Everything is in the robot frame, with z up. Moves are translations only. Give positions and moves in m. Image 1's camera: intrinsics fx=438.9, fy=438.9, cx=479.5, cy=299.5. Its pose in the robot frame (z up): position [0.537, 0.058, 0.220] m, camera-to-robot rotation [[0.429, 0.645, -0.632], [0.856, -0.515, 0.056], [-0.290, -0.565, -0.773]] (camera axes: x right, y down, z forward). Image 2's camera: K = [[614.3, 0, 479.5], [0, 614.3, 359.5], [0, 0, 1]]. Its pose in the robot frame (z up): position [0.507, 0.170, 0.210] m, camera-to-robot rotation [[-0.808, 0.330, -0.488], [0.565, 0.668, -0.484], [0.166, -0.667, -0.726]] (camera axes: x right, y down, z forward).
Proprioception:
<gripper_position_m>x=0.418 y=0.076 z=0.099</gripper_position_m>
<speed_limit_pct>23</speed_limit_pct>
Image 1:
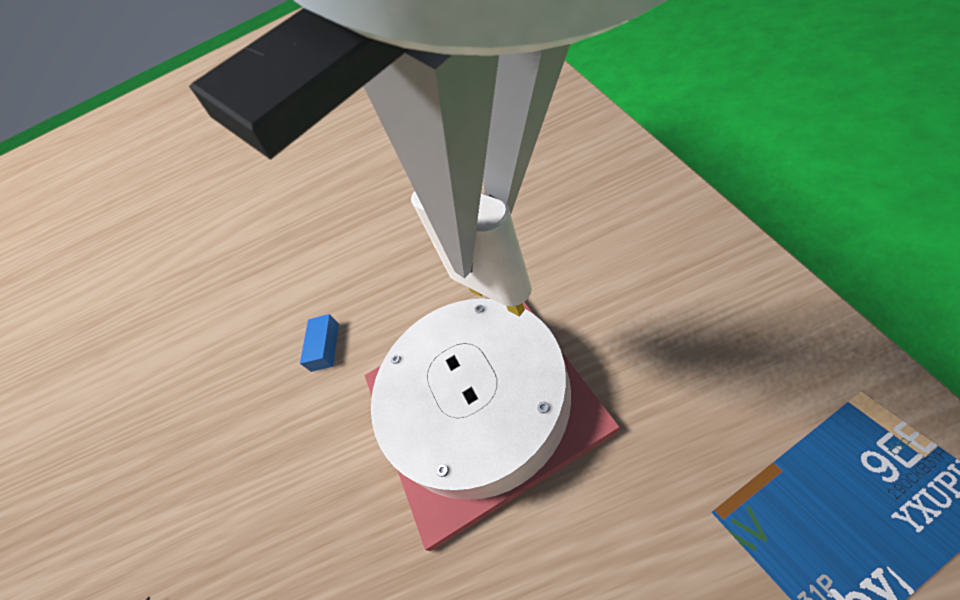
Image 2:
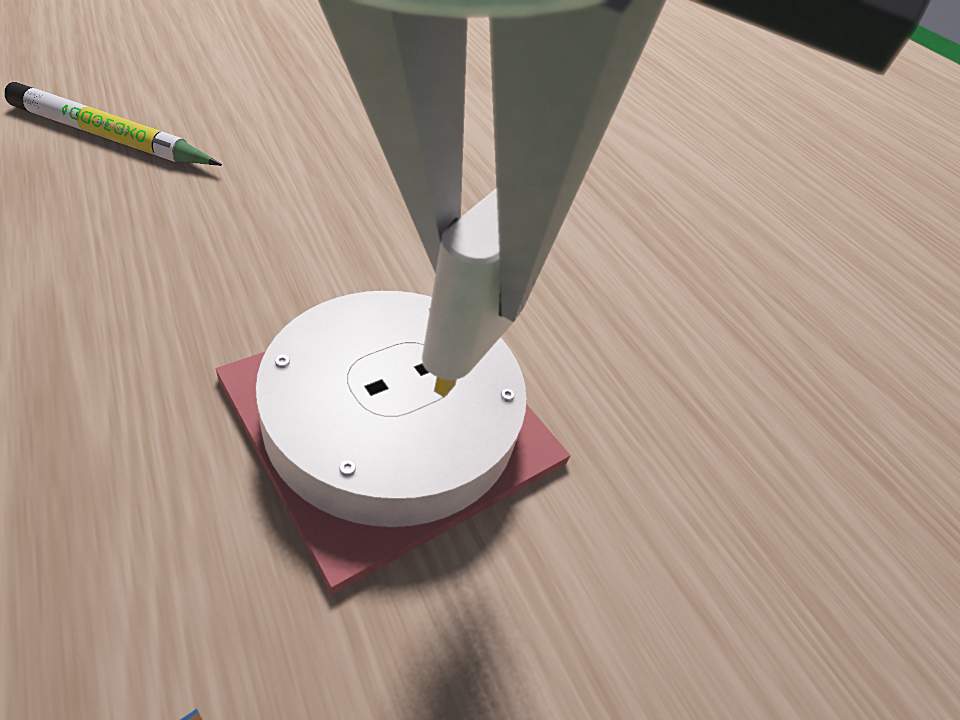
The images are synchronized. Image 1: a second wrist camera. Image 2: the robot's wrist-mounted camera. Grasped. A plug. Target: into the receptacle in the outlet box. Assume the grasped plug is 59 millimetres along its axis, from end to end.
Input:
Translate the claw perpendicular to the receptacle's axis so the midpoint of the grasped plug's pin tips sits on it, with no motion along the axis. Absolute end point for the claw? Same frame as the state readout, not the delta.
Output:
x=0.418 y=0.042 z=0.099
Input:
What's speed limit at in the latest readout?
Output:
23%
